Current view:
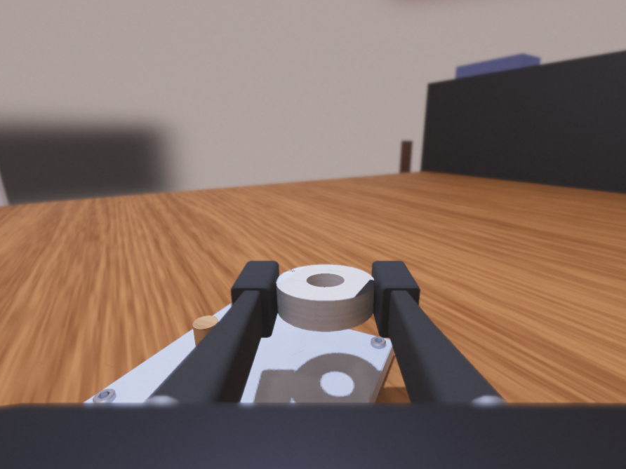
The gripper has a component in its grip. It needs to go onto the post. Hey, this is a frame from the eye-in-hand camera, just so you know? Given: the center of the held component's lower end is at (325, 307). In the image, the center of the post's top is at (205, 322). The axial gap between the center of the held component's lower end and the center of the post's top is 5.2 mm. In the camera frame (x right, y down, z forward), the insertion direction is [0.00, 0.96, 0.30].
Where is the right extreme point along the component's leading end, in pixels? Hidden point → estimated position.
(370, 303)
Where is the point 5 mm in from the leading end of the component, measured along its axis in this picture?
(325, 292)
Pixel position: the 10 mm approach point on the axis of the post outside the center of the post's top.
(201, 294)
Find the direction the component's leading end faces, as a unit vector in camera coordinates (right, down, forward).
[0.00, 0.97, 0.22]
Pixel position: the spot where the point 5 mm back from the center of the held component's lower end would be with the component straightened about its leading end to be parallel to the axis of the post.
(325, 293)
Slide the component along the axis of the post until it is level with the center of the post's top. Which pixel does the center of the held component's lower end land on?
(325, 321)
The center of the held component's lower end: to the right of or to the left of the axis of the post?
right
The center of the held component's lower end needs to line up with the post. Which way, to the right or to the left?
left
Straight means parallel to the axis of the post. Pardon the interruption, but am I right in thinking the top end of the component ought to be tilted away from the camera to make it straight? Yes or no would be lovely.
No
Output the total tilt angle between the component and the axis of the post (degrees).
4
